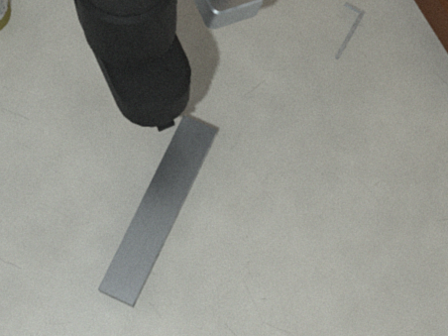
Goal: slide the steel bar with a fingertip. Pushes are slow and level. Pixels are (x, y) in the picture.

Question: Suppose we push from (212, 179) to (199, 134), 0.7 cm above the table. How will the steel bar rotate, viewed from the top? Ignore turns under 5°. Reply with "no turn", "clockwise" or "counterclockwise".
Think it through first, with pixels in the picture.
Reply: In the picture, it goes mostly up.
The center of mass is at (158, 210).
The push's line passes right of the center of mass.
Pushing up, right of the center of mass, turns it counterclockwise.
Answer: counterclockwise
